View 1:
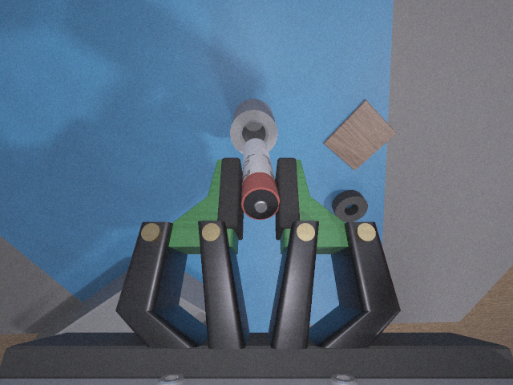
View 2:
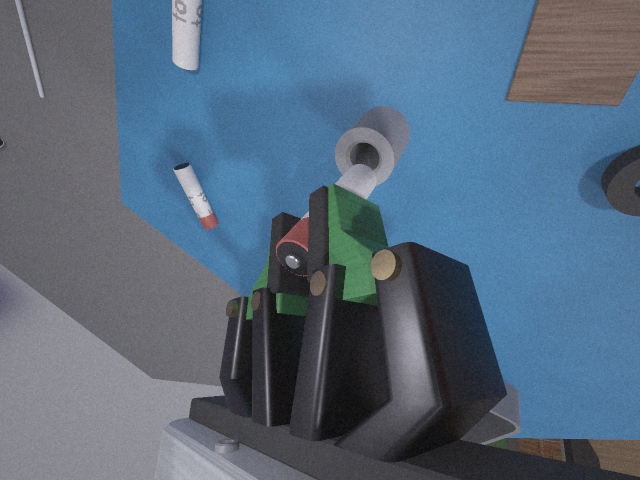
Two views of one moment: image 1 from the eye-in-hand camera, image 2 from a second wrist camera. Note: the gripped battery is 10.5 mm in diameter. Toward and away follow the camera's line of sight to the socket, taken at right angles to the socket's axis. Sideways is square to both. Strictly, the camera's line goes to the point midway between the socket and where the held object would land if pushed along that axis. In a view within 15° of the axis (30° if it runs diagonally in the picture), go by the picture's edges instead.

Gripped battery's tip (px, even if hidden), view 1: [255, 149]
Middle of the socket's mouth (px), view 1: [254, 134]
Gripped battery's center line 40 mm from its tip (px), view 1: [260, 197]
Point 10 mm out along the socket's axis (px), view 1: [254, 142]
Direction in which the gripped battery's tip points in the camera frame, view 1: [-0.06, -0.51, 0.86]
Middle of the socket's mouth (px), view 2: [363, 159]
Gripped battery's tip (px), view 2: [361, 178]
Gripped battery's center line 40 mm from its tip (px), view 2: [303, 249]
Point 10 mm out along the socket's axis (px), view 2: [353, 171]
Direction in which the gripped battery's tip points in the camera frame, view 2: [0.43, -0.57, 0.70]
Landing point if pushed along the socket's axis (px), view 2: [370, 166]
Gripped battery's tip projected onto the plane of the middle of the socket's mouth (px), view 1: [255, 142]

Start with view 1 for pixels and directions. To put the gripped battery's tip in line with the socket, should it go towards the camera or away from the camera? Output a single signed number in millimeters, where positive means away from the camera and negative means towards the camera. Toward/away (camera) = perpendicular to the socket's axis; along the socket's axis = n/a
-3.6

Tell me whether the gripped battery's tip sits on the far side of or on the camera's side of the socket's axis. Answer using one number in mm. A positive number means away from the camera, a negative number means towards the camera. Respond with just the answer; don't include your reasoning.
3.6

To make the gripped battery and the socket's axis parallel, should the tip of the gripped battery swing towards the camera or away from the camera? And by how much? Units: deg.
Towards, 3°

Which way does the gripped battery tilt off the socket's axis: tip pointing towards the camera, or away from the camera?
Away

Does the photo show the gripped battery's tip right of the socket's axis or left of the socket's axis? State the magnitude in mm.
Right, 0.4 mm

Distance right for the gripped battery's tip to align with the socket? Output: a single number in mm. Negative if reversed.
-0.4

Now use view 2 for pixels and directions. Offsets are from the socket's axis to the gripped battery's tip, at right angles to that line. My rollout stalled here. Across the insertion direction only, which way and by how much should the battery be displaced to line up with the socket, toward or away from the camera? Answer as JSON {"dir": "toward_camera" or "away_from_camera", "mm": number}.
{"dir": "toward_camera", "mm": 0.7}

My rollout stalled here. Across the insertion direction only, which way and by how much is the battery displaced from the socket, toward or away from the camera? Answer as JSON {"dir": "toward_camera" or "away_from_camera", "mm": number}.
{"dir": "away_from_camera", "mm": 0.7}
